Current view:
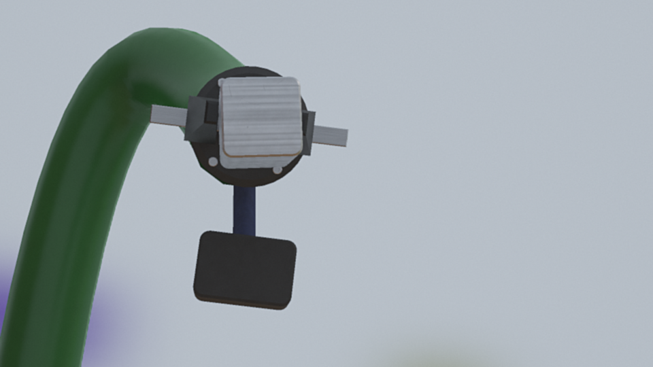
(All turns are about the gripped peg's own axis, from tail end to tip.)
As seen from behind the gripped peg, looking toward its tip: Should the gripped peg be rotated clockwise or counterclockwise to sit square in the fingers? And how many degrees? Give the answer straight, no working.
9° counterclockwise
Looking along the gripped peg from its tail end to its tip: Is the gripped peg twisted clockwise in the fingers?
Yes
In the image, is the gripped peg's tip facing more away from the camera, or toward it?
Toward
